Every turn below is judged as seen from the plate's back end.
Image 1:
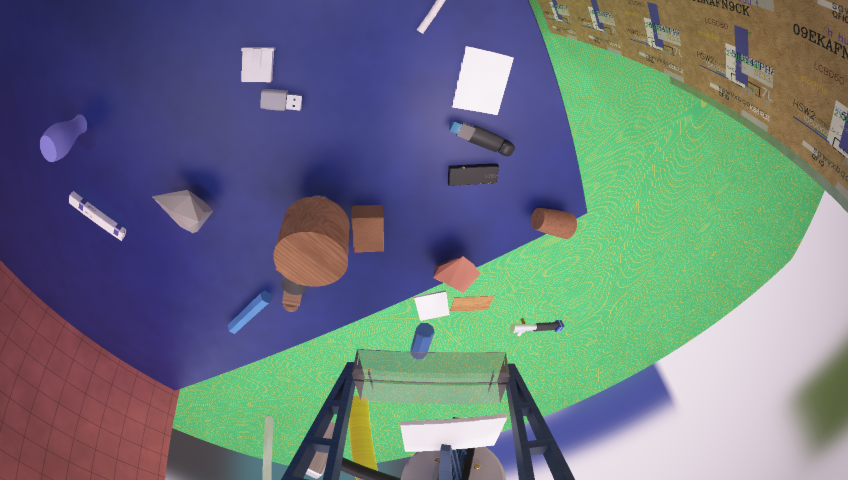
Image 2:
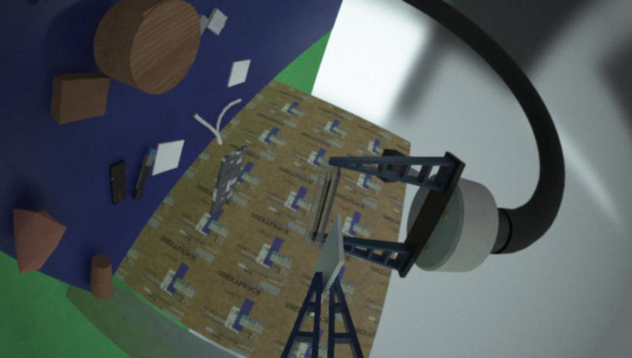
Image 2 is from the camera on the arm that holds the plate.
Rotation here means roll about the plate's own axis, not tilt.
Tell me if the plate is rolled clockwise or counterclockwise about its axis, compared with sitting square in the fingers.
clockwise

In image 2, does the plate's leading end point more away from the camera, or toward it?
away

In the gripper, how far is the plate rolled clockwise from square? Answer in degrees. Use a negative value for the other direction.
16.8
